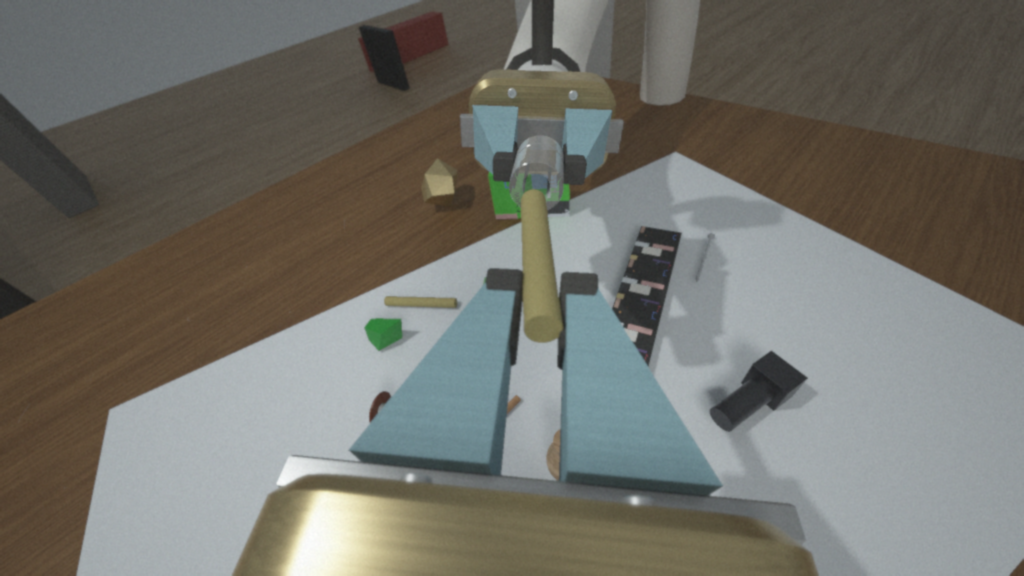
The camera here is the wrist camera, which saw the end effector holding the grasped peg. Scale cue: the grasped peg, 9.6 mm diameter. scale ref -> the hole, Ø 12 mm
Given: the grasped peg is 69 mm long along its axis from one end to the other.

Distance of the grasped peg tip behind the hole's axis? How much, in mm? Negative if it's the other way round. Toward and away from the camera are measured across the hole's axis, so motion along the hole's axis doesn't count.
-3.4
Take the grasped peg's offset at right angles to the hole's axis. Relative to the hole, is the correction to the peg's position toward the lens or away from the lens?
Away from the lens
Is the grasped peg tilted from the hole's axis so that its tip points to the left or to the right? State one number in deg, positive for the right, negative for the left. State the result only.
-5
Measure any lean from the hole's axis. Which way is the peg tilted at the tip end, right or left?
Left
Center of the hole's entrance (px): (536, 188)
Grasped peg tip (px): (533, 201)
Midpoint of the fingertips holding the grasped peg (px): (541, 283)
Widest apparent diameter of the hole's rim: 28 px
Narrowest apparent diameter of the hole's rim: 26 px
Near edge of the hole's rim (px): (537, 175)
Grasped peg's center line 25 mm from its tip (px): (536, 235)
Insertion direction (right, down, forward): [0.10, -0.62, 0.78]
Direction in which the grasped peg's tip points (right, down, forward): [0.01, -0.63, 0.78]
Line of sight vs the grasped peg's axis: 26°
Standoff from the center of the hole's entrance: 19.3 mm
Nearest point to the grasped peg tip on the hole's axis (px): (533, 209)
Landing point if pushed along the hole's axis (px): (536, 180)
